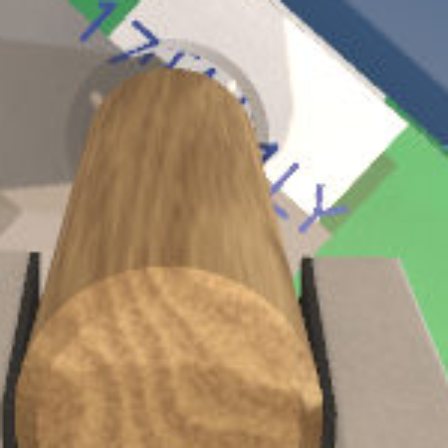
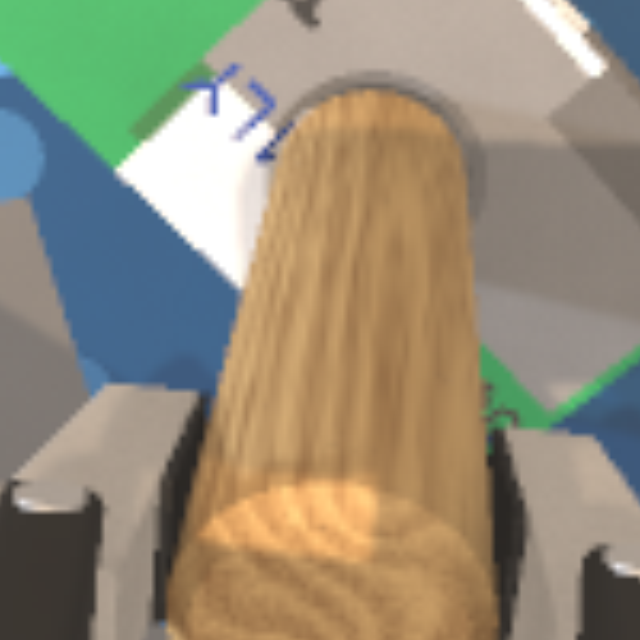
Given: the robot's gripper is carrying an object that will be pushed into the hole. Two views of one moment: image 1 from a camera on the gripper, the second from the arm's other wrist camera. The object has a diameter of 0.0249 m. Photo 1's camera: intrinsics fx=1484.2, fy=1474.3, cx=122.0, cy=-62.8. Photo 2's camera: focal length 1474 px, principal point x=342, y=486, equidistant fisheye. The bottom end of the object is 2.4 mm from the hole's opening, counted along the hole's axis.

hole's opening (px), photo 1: x=167, y=138
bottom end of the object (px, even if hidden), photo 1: x=171, y=149
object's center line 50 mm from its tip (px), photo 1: x=170, y=248
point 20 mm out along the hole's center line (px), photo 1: x=166, y=170
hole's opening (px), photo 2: x=375, y=177
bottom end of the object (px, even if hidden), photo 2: x=371, y=176
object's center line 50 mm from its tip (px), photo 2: x=356, y=342
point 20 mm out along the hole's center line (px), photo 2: x=370, y=233
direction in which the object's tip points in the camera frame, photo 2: [0.05, -0.53, 0.85]
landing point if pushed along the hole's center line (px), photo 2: x=371, y=170
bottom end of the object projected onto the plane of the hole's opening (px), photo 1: x=171, y=145
